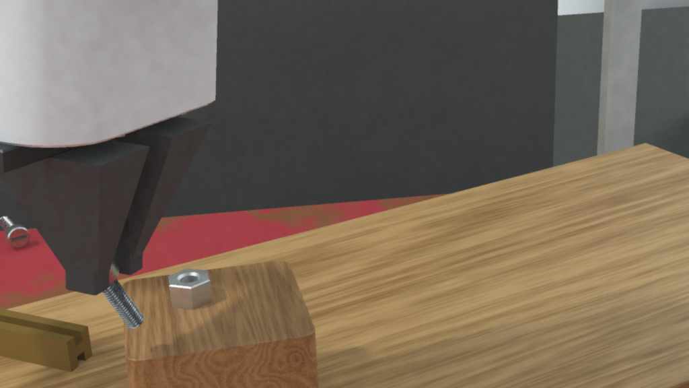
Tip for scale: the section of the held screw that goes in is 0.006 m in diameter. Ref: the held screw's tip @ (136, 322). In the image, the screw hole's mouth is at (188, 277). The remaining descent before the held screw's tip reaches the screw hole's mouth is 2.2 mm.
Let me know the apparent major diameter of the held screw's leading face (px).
19 px
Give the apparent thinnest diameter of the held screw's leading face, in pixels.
11 px
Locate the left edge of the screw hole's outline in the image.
(179, 278)
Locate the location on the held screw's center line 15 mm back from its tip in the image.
(113, 291)
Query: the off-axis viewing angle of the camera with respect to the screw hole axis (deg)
64 degrees
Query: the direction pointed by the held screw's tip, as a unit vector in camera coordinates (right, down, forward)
[0.35, 0.71, 0.61]
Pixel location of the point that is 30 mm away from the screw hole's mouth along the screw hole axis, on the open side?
(180, 198)
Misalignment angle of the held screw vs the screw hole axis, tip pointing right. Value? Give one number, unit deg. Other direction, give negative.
+22
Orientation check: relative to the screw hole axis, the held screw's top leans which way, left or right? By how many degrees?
Left, 22 degrees
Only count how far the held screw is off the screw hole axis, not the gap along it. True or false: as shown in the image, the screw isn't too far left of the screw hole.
False
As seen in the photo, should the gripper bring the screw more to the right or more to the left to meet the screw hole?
It should bring it more to the right.
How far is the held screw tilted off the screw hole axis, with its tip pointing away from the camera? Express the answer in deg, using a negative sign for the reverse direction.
+14
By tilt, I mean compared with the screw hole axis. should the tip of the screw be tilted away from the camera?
no
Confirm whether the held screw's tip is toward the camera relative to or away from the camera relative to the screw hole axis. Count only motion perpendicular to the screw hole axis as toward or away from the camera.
Toward
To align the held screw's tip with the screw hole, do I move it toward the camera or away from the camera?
Away
